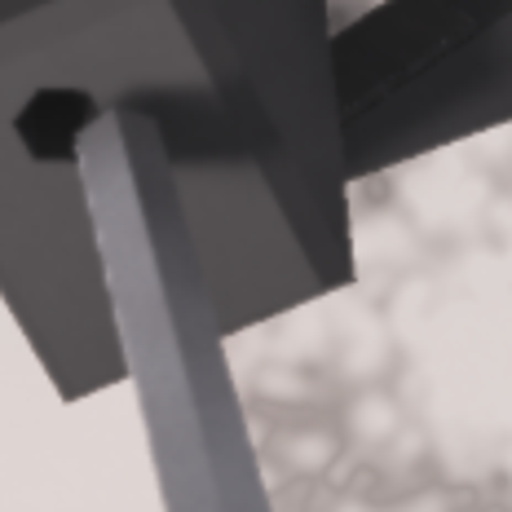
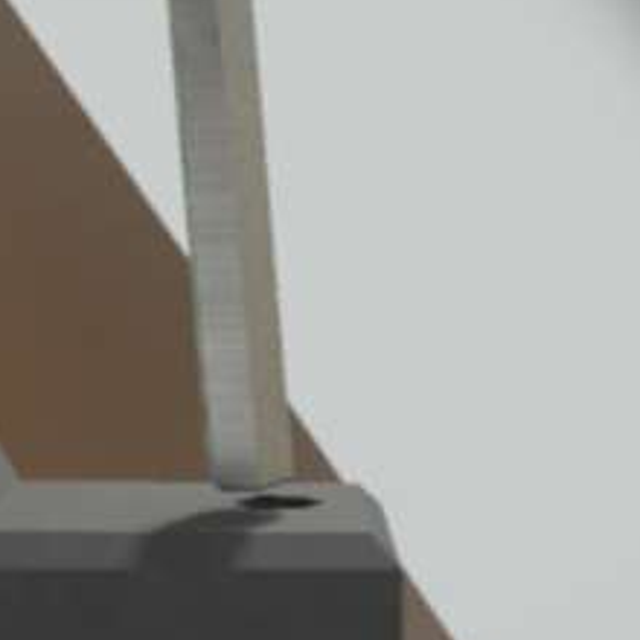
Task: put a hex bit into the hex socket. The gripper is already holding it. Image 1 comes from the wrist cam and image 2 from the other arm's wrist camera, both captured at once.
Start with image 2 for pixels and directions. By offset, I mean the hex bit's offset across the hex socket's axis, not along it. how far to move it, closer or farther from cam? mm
farther, 3 mm

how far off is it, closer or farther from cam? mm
closer, 3 mm

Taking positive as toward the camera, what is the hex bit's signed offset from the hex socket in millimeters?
+3 mm

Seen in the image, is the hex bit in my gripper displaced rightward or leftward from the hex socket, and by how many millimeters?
Leftward, 2 mm

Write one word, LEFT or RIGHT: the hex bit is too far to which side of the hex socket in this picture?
LEFT

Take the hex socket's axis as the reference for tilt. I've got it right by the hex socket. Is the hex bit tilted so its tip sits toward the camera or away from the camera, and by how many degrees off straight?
Tip away from the camera, 8°

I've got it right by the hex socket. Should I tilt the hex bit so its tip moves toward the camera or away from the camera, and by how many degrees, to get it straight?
Tip toward the camera, 8°

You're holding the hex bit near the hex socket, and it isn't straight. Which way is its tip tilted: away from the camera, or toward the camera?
away

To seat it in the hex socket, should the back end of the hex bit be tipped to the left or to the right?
right
